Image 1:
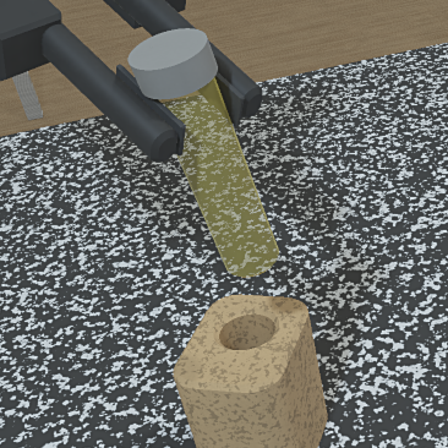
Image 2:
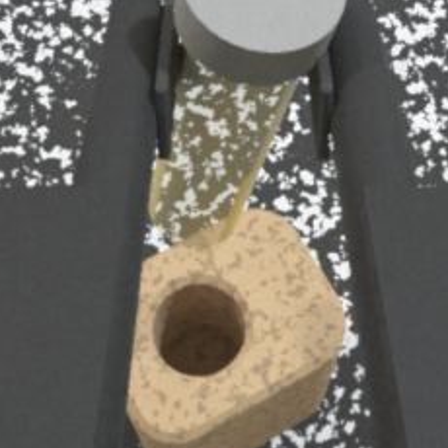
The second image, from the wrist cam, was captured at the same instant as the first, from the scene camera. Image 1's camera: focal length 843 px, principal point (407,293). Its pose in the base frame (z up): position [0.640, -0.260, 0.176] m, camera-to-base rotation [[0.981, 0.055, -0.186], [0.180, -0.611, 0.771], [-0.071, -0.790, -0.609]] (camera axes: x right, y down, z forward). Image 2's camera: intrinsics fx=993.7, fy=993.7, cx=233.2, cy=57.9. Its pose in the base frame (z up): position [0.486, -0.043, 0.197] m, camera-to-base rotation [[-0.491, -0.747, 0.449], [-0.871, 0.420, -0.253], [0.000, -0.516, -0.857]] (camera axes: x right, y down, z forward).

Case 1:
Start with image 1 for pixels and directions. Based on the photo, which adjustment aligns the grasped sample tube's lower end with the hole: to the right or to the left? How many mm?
Left, 7 mm

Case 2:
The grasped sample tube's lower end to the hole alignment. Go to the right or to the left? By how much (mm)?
Left, 7 mm

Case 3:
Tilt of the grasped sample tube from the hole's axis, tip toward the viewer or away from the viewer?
Away

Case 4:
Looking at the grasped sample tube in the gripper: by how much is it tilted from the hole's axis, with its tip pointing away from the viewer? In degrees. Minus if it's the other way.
5

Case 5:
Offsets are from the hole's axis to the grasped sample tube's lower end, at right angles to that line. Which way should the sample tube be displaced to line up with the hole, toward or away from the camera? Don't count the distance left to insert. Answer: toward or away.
away

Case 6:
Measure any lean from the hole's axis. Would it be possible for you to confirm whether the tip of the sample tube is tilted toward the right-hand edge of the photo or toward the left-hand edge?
It is tilted toward the right-hand edge.

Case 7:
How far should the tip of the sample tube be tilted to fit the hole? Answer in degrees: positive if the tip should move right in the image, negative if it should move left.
-7°
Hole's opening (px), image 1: (246,328)
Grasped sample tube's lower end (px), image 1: (253,260)
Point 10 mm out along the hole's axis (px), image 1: (240,304)
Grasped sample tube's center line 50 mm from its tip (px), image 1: (195,116)
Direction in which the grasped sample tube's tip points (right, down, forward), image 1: [0.17, 0.71, 0.69]
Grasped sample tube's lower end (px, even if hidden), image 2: (194,206)
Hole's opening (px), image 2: (198,327)
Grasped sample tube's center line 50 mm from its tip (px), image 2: (238,62)
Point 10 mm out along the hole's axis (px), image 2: (197,311)
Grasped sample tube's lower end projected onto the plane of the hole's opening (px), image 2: (199,267)
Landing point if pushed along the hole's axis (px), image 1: (271,342)
